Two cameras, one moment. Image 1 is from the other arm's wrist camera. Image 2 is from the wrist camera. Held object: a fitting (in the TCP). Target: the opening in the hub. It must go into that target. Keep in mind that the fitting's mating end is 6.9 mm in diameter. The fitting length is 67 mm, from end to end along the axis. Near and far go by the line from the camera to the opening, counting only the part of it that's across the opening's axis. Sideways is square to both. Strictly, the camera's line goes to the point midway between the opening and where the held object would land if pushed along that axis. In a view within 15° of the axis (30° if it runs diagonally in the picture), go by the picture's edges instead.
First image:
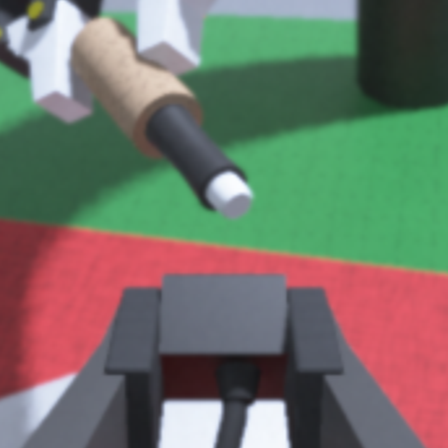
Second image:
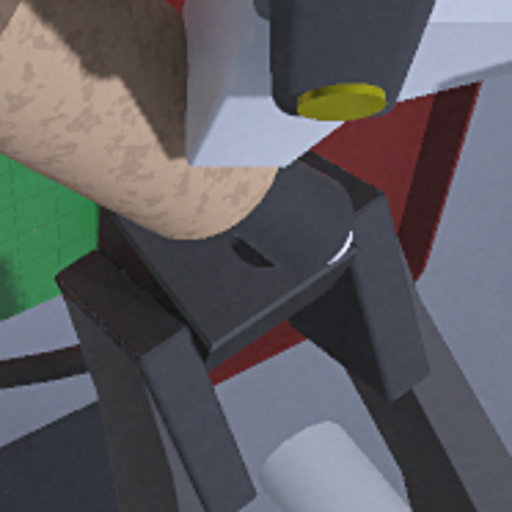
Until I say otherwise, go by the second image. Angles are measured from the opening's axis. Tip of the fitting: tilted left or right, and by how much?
Right by 27°
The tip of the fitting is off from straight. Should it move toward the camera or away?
toward
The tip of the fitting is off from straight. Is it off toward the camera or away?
away
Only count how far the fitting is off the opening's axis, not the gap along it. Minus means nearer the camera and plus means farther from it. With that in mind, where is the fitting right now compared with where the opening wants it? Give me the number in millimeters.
-2.8 mm
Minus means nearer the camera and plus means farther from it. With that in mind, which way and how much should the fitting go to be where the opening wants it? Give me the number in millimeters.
+2.8 mm
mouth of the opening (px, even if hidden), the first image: (237,293)
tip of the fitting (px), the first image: (237,205)
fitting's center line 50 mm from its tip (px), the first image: (129,81)
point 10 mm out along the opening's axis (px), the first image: (237,247)
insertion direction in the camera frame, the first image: [0.00, 0.86, -0.50]
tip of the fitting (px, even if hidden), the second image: (324,236)
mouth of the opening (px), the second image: (262,234)
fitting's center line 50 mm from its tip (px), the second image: (74,69)
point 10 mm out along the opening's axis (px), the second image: (277,204)
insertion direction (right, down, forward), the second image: [0.03, 0.30, 0.95]
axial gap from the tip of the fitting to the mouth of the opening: 15.0 mm
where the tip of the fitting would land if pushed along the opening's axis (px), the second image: (297,278)
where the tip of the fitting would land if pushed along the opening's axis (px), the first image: (238,275)
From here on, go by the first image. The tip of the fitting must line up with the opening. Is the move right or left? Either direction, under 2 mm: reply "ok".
ok
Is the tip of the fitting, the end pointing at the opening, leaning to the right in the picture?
Yes
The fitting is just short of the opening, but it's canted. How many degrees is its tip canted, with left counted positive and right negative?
-28°
